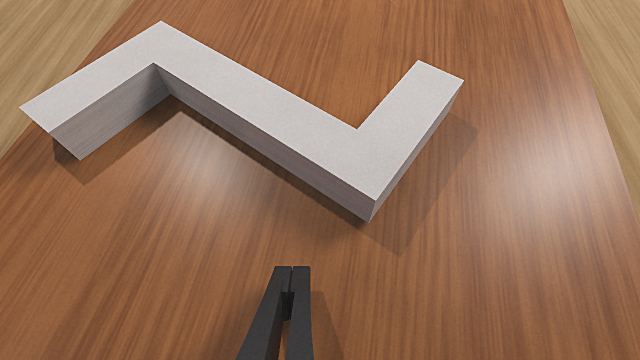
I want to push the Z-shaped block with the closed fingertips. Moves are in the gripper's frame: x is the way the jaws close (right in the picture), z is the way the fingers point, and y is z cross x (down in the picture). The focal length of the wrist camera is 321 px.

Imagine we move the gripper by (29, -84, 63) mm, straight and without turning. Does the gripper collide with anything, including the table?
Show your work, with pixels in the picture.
Path of the gripper's tip: (292, 279) to (361, 41)
Height above the table: 5 mm to 27 mm
After 34 mm, a finger hits the Z-shaped block at (333, 178).
Answer: Yes
